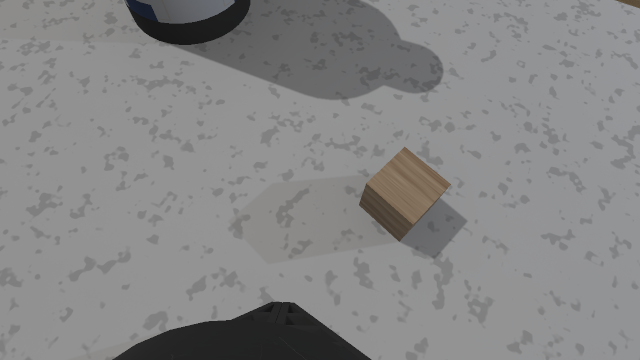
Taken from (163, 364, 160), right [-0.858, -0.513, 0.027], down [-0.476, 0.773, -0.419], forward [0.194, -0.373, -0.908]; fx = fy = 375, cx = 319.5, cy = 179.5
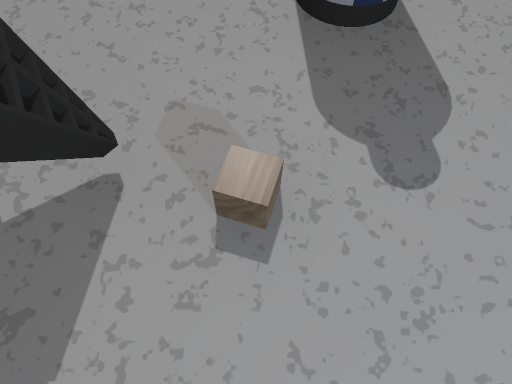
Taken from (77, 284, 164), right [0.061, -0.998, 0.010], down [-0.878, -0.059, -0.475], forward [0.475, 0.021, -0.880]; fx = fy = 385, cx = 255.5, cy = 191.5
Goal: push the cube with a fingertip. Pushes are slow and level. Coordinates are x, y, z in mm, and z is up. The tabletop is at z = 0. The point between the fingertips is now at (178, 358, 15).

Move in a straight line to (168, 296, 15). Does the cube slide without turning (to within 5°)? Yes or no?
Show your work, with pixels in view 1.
The push goes from (282, 315) to (384, 192).
In view 1, it goes mostly up.
The center of mass is at (401, 195).
The push's line passes left of the center of mass.
Pushing up, left of the center of mass, turns it clockwise.
Answer: No

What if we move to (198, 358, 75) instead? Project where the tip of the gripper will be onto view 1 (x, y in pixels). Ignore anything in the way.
(191, 243)

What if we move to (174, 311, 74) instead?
(379, 141)
